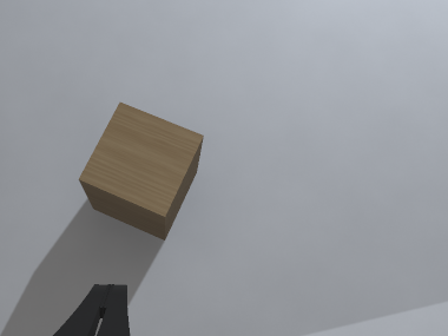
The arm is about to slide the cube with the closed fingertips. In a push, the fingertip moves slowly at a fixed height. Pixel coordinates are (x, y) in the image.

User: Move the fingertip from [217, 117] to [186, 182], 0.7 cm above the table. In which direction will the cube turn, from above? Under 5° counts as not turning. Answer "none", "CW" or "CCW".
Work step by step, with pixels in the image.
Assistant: In the image, it goes mostly down.
The center of mass is at [143, 175]. Projected to the push's height, it's at [145, 186].
The push's line passes right of the center of mass.
Pushing down, right of the center of mass, turns it clockwise.
Answer: CW
